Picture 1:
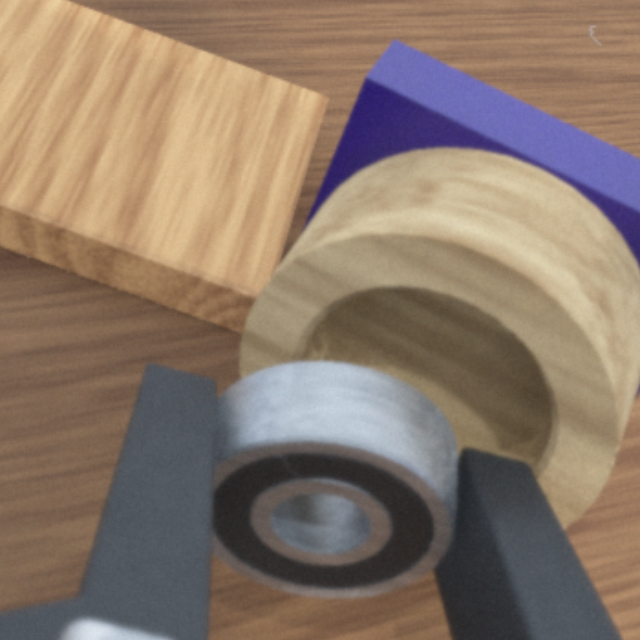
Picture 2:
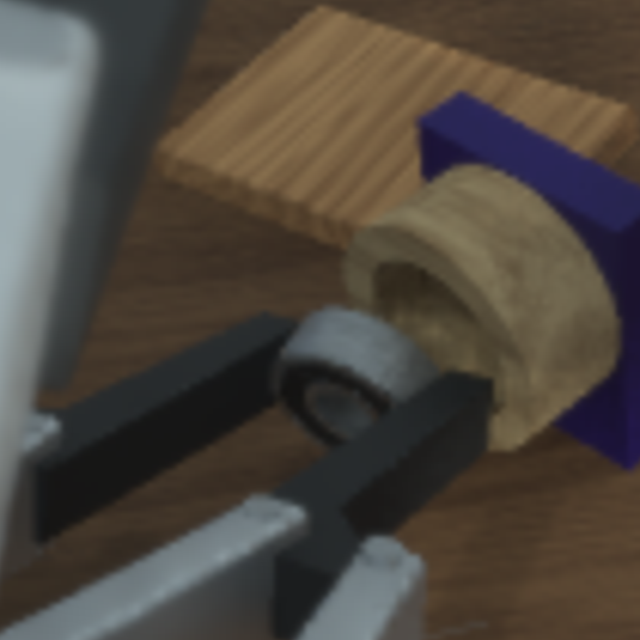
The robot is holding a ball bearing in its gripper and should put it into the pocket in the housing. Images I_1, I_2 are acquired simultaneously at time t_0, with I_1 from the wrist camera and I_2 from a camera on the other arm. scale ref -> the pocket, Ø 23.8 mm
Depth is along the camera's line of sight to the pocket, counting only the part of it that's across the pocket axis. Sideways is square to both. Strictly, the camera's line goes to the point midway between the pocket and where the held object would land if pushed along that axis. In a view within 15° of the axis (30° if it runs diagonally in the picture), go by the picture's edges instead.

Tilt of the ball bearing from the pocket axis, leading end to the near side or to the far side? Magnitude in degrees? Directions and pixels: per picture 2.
6° to the far side
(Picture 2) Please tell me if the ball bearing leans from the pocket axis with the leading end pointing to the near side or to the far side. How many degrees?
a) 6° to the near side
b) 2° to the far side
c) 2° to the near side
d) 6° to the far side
d
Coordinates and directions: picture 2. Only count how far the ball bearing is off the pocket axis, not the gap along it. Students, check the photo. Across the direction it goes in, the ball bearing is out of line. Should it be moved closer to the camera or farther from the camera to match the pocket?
Closer
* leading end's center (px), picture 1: (329,448)
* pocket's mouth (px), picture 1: (420,404)
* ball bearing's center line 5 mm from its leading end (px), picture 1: (324,492)
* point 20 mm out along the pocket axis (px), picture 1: (349,545)
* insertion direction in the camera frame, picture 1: [0.38, -0.55, 0.74]
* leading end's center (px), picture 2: (374,369)
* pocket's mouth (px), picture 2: (436,340)
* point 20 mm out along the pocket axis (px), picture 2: (326,421)
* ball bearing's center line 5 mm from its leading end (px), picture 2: (356,395)
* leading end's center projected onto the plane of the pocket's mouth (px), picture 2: (410,342)
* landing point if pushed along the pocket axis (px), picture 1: (353,404)
